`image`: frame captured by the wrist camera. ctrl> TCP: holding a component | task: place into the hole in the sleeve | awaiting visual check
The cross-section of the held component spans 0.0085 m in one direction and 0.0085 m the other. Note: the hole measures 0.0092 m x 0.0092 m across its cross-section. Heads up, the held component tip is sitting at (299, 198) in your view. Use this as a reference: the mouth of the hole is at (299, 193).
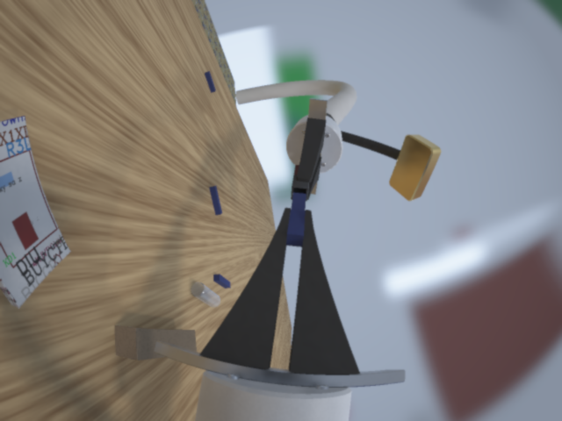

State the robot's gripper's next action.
It's lined up and straight, so push it straight in.
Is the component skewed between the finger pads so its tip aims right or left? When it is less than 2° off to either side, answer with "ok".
ok
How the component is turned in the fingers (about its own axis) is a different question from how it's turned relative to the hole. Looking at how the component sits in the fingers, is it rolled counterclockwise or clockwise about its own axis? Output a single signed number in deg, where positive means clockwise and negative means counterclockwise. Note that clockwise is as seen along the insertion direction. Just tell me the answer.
0
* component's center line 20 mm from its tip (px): (297, 216)
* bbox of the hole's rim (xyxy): [292, 187, 306, 199]
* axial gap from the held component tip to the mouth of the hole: 0.0064 m
